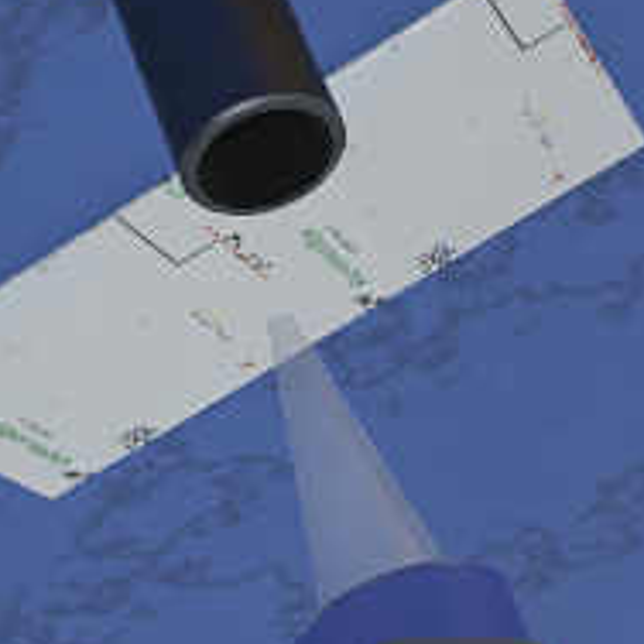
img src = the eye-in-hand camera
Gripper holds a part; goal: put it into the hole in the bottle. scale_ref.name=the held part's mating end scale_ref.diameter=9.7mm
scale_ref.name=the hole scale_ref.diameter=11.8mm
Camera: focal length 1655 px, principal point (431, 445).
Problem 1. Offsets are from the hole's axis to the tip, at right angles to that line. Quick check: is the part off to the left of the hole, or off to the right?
It's off to the left.
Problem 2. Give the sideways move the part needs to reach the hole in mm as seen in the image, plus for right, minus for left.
+3.7 mm
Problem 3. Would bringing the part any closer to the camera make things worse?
Yes
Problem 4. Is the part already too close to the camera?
Yes
